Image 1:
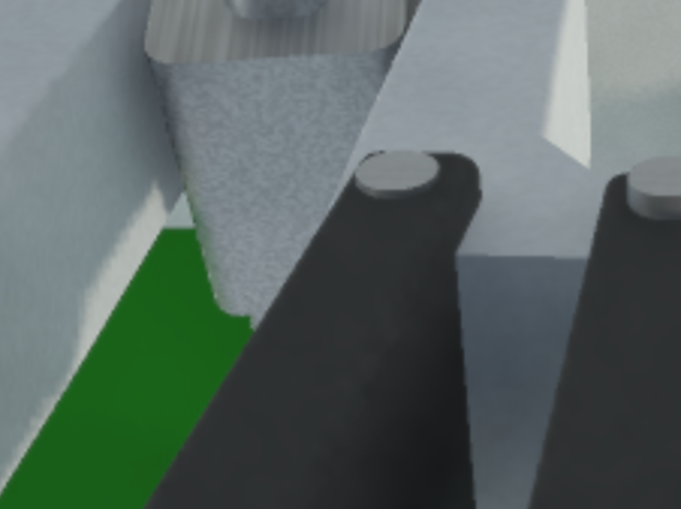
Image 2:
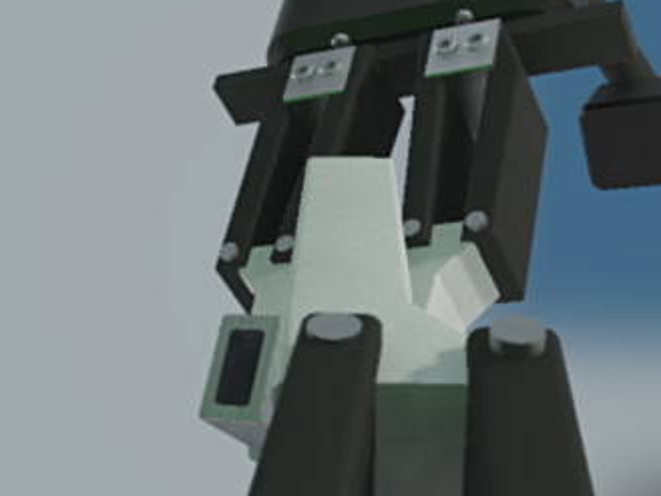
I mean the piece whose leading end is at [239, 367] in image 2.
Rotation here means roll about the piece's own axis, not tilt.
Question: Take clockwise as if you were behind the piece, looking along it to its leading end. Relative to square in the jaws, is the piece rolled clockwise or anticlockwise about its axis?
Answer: Anticlockwise
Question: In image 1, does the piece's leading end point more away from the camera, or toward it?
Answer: Away
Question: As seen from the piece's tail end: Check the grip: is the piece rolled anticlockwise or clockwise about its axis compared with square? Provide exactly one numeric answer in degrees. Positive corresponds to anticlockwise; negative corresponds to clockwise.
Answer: 7.7
